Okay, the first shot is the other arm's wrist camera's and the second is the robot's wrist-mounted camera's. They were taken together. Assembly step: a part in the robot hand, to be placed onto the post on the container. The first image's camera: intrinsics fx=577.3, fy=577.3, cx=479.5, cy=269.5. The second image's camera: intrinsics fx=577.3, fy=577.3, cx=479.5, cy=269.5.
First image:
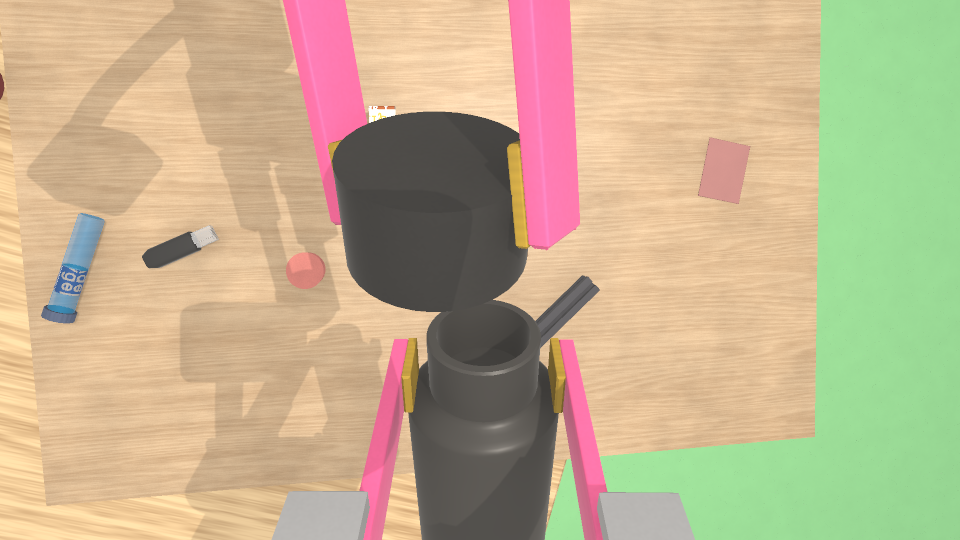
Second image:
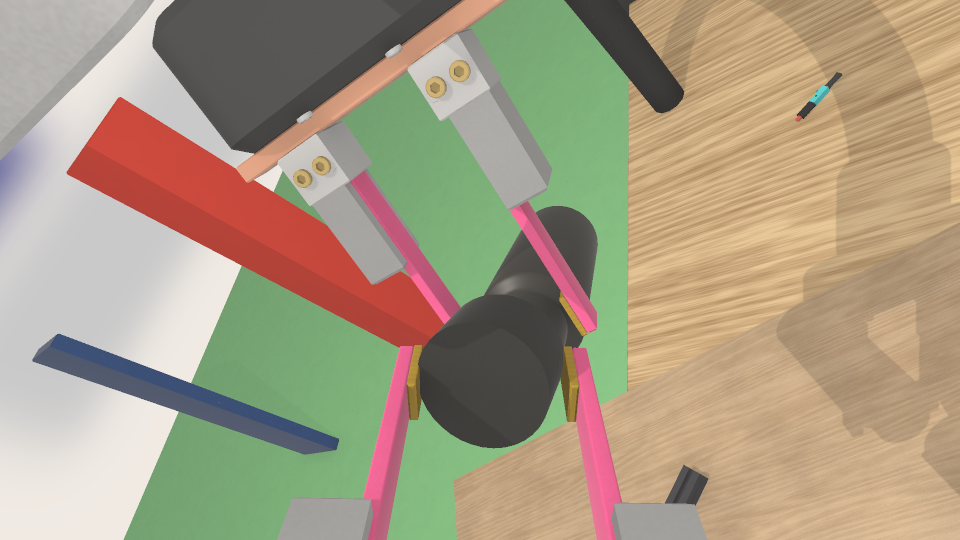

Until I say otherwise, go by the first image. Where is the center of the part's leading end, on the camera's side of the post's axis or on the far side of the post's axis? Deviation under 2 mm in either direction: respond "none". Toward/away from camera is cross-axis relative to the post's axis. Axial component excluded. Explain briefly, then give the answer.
The first image: leading end at (437, 250), post at (483, 332)
The second image: leading end at (503, 352), post at (521, 348)
Let g be the gap along the axis, d the offset away from the first image's camera, and s the offset to the right in the first image
s ≈ -9.0 mm
In the first image it looks 14.8 mm out along the axis: 0.76 g + 0.65 d + 0.03 s = 14.8
In the second image it looks -4.2 mm across the axis (right is positive): 0.77 d - 0.64 s = -4.2
Solving: g = 30.9 mm, d = -12.9 mm
So: camera's side
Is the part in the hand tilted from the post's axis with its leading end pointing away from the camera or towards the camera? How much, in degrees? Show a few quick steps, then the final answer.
If it were straight, the part would be seen about 57° from end-on
It's seen about 52° from end-on
Its tail end leans 57 - 52 = 5° towards the camera, so its leading end points away from the camera
So: 5° away
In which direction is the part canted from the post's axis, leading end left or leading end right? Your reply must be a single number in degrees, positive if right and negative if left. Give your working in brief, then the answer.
Leading end at (437, 250)
10 mm back along its center line: (436, 204)
If it were straight, that would be at (434, 202)
The difference has a component of 2.0 px right
At about 5.84 px/mm, that's 2.0 / 5.84 = 0.3 mm
Its tail end leans asin(0.3 / 10) = 2° that way, so its leading end points left
So: -2
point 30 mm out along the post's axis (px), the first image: (483, 220)
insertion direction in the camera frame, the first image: [0.00, 0.82, 0.57]
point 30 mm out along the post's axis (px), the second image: (503, 400)
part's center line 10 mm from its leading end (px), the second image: (492, 369)
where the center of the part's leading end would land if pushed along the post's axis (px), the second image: (523, 303)
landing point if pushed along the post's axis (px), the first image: (443, 374)
